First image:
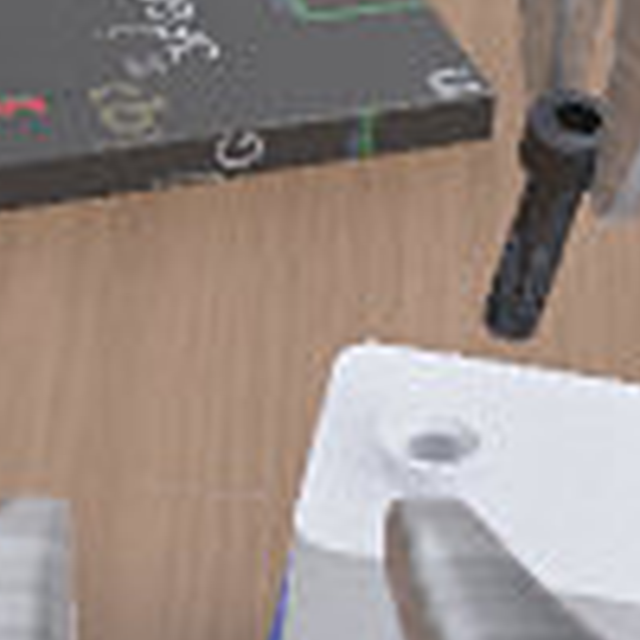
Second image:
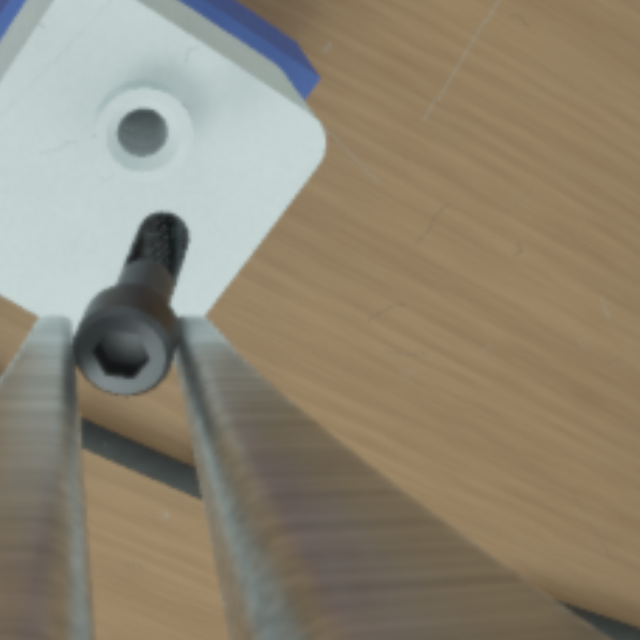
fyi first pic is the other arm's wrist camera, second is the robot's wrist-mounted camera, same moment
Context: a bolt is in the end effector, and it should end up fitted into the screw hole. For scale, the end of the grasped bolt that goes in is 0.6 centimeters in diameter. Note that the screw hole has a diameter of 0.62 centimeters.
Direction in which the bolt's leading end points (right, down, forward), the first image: [-0.10, 0.69, 0.72]
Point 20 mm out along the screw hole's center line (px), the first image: (460, 278)
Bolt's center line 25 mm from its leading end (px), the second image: (127, 336)
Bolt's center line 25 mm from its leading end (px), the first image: (568, 146)
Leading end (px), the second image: (163, 234)
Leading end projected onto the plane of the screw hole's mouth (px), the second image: (153, 193)
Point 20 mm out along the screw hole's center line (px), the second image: (161, 198)

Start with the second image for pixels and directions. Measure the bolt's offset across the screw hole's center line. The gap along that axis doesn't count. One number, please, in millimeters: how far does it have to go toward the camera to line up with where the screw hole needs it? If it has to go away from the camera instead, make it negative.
+7.4 mm
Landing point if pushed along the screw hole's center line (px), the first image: (493, 420)
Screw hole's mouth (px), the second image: (143, 136)
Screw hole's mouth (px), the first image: (436, 438)

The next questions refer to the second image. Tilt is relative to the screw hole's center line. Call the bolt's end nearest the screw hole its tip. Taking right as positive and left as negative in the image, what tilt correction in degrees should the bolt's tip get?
-12.9°

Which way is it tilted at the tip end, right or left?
right
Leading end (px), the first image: (508, 323)

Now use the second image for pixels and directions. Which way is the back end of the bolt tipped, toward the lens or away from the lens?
Toward the lens

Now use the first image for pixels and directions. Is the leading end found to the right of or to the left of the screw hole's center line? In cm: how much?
Right, 0.55 cm

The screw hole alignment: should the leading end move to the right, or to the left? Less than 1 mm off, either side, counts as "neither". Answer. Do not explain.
Left
